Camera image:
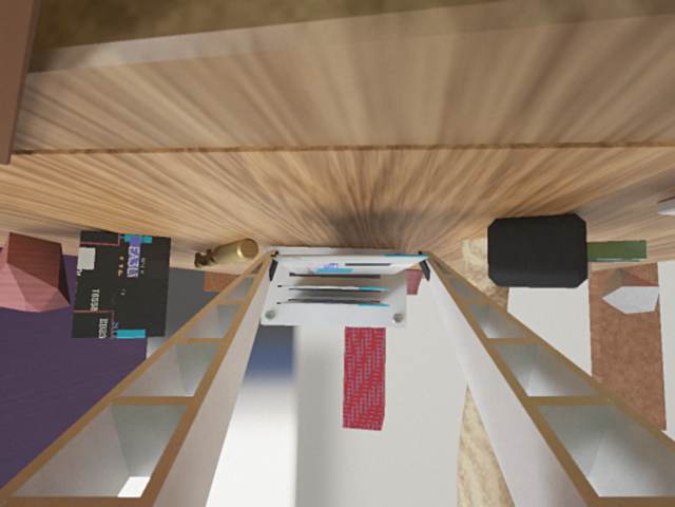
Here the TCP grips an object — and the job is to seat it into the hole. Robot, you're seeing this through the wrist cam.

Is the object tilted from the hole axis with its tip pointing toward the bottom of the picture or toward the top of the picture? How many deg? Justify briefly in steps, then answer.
Tip at [345, 273]
50 mm back along its center line: [347, 265]
If it were straight, that would be at [347, 267]
The difference has a component of 2.6 px toward the top of the picture
At about 2.33 px/mm, that's 2.6 / 2.33 = 1.1 mm
Its tail end leans asin(1.1 / 50) = 1° that way, so its tip points toward the bottom of the picture
=> down, 1°

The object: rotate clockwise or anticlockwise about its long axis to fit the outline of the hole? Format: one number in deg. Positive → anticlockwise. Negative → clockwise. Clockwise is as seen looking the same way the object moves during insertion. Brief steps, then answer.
Across its tip, its midline runs from [299, 273] to [391, 273]
Matched to the hole, that would run from [299, 272] to [391, 274]
So it's rolled about 1° anticlockwise
=> -1

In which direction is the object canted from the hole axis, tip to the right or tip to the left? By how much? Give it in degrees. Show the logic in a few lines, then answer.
Tip at [345, 273]
50 mm back along its center line: [347, 265]
If it were straight, that would be at [347, 267]
The difference has a component of 0.3 px to the left
At about 2.33 px/mm, that's 0.3 / 2.33 = 0.1 mm
Its tail end leans asin(0.1 / 50) = 0° that way
=> 0°

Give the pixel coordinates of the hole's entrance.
[334, 275]

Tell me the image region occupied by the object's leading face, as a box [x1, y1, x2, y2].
[299, 272, 391, 274]

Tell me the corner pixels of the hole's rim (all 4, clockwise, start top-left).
[289, 272], [380, 274], [380, 278], [289, 276]

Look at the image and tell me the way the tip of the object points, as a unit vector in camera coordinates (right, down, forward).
[0.00, 0.12, 0.99]

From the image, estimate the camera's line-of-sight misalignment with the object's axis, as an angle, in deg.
4°

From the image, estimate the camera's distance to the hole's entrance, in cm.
24.5 cm

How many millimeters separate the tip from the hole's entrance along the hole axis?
Hard to tell from nearly end-on: about 17 to 42 mm. A look from the side would settle it.

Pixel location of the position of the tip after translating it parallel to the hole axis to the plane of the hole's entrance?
[344, 275]

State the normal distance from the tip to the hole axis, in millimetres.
6.0 mm
